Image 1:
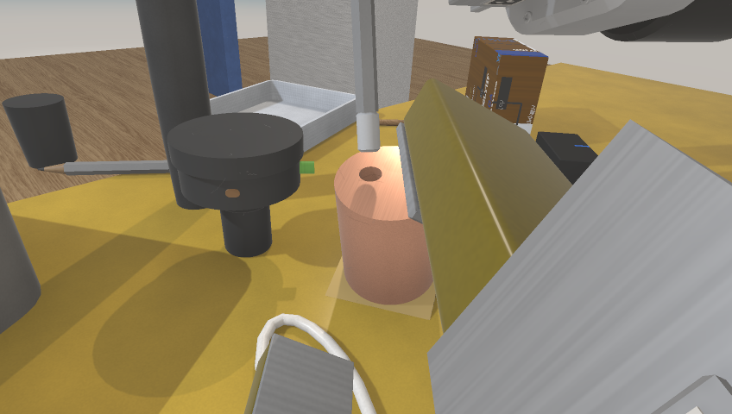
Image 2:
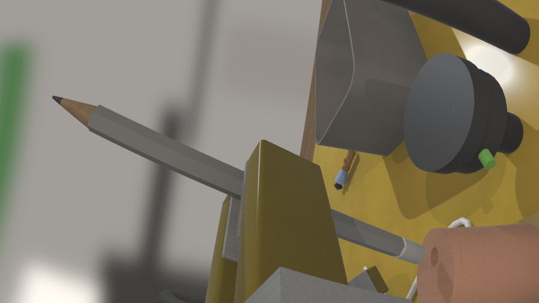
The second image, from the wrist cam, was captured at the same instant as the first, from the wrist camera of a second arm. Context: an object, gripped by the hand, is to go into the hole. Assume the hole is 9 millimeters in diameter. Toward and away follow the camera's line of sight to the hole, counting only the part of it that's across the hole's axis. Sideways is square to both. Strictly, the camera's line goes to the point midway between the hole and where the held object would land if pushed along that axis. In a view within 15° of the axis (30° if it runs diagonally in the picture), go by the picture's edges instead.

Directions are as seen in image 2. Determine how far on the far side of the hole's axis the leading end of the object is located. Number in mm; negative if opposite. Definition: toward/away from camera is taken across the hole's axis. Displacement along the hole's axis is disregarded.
-2.8
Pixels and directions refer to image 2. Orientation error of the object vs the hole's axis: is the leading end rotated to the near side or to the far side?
far side
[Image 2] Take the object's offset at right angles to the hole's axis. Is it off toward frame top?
Yes
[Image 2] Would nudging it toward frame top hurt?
Yes
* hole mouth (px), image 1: [370, 173]
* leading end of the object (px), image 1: [369, 151]
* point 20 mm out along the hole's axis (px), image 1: [369, 131]
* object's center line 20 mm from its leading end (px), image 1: [366, 97]
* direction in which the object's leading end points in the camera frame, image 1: [0.04, 0.98, 0.21]
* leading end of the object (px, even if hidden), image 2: [419, 254]
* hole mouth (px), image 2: [434, 257]
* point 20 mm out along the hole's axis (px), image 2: [392, 258]
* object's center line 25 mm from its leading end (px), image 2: [379, 240]
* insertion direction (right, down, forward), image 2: [0.99, 0.03, -0.17]
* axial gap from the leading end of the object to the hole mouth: 8.5 mm
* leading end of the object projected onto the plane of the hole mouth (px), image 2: [436, 254]
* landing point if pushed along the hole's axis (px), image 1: [369, 168]
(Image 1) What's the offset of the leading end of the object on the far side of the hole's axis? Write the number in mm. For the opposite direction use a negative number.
3.1
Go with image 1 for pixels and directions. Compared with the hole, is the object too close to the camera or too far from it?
Too far
